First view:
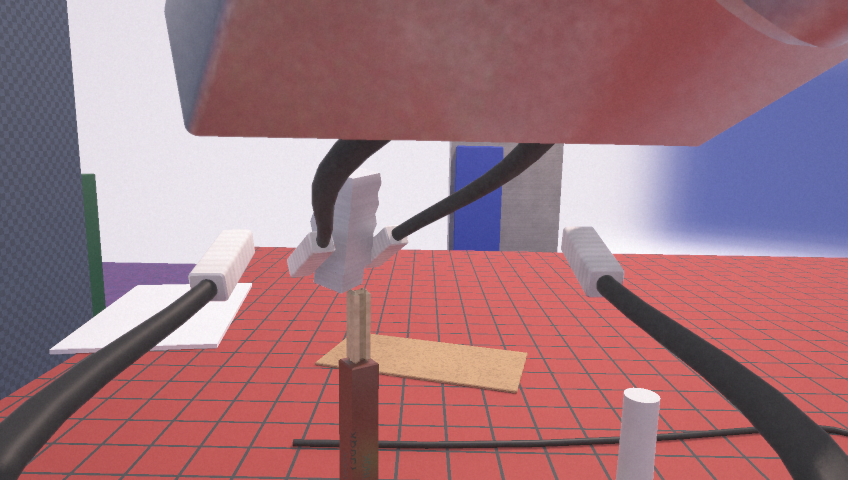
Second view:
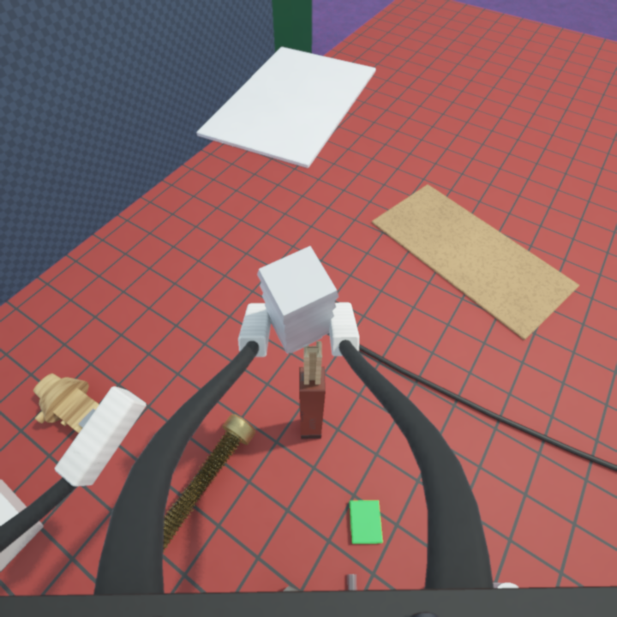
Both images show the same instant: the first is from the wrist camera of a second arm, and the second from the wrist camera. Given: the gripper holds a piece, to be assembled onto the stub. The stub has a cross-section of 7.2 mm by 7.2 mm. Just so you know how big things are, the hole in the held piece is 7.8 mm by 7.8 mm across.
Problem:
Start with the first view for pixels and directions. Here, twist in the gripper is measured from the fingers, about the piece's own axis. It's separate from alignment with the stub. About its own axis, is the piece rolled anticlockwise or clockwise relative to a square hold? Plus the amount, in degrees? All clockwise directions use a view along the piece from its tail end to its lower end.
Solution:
Anticlockwise, 27°
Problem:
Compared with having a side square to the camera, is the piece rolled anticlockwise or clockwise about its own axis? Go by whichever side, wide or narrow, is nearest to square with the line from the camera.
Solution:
Clockwise
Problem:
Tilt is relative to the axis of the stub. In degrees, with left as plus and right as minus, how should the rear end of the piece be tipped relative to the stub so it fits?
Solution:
+6°
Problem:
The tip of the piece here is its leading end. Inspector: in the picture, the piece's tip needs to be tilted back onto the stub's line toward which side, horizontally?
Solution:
Right
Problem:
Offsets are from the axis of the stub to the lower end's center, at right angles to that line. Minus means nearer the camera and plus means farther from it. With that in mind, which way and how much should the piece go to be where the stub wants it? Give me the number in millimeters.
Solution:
-4 mm
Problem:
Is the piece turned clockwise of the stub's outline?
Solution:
No.
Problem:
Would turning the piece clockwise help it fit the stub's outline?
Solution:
Yes.
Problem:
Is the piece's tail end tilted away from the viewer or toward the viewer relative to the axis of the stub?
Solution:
Toward
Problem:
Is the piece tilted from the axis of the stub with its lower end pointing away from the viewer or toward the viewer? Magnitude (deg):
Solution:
Away, 10°
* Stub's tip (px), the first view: (358, 289)
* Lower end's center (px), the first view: (338, 283)
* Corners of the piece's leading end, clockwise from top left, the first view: (312, 282), (335, 272), (363, 283), (341, 294)
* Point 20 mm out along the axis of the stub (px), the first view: (358, 240)
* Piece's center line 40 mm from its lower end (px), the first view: (347, 187)
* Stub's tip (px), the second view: (312, 347)
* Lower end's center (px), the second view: (298, 330)
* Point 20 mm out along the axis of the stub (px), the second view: (313, 321)
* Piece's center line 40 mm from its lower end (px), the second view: (297, 288)
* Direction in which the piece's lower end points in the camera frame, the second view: [-0.01, 0.37, 0.93]
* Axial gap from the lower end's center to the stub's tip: 2 mm
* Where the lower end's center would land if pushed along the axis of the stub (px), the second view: (298, 332)
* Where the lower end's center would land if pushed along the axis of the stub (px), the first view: (338, 287)
